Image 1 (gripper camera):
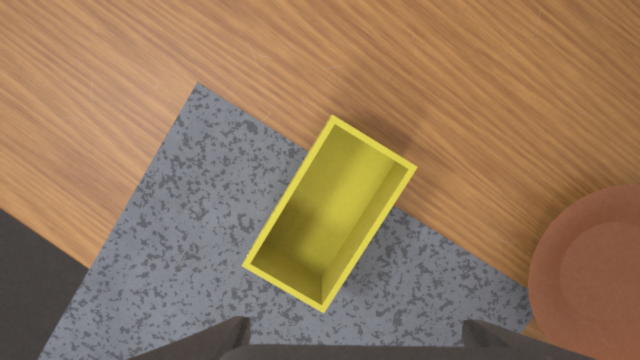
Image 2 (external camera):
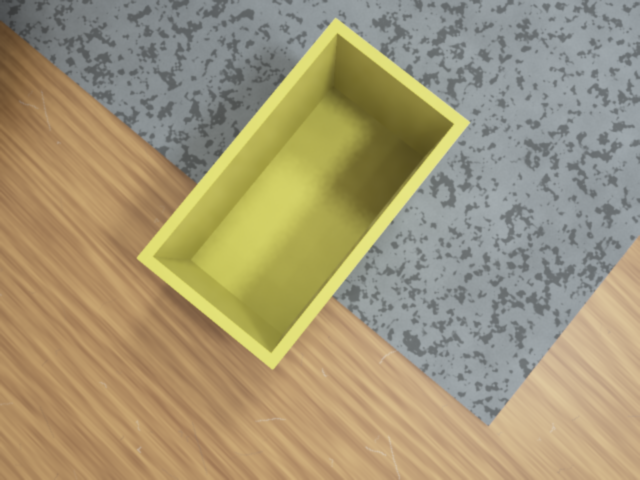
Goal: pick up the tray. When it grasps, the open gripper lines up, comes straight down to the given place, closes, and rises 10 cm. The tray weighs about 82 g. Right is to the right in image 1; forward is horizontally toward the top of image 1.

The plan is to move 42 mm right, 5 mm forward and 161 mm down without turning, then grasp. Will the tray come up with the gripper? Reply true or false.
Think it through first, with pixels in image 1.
Open fingertips: [350, 210] and [450, 211]
Their height above the table: 37 mm
Way in: clear.
The fingers overlap it by 18 mm from their tips.
Width at the pads: 10 mm
Once gripped, the pads press on it head-on.
Weight: about 82 g
Center of mass: [327, 207], 35 mm horizontally from the middle of where it's gripped
The pads can hold that.
Answer: true

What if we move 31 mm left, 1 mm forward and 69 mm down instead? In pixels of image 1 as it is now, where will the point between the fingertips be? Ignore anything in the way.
[279, 257]

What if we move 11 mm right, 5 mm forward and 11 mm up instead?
[394, 331]

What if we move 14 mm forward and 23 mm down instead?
[351, 263]

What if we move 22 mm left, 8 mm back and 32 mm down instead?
[295, 311]

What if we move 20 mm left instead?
[294, 328]

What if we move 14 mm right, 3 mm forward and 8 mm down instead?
[396, 308]

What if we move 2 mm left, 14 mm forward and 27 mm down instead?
[346, 259]
